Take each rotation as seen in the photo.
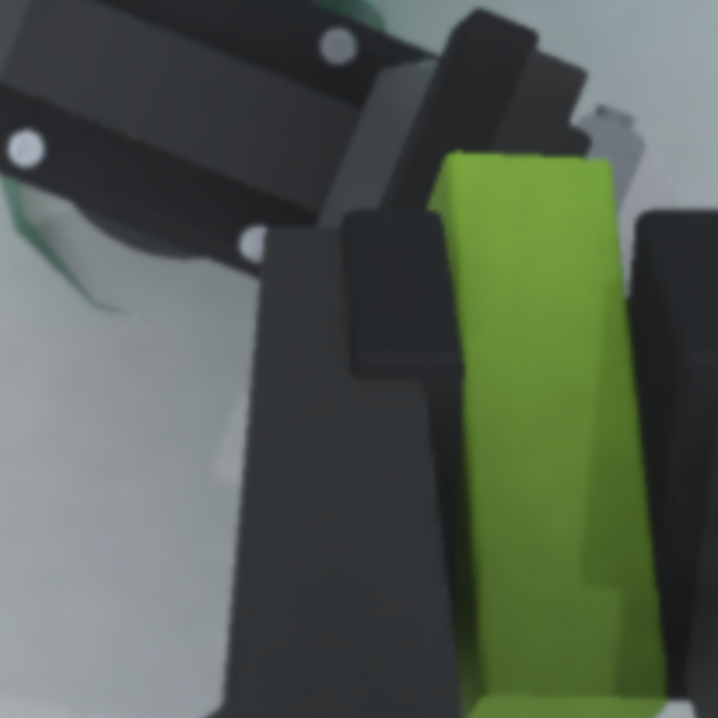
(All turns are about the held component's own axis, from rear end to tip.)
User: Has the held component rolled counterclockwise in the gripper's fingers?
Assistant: No
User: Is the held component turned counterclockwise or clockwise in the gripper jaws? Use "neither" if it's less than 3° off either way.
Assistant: Clockwise
